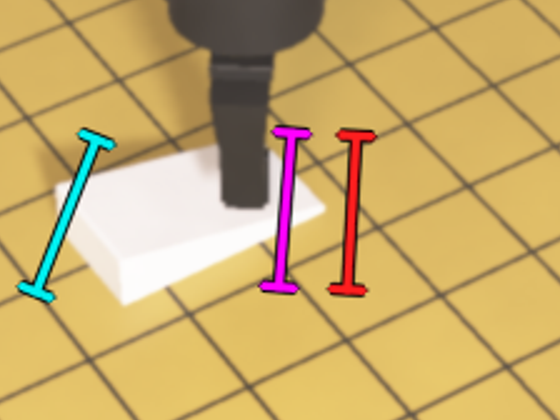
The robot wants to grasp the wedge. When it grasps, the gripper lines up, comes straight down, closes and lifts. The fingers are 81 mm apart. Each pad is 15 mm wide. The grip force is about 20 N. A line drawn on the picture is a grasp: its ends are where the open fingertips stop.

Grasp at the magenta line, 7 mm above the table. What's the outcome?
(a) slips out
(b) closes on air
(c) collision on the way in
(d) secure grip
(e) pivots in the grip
a
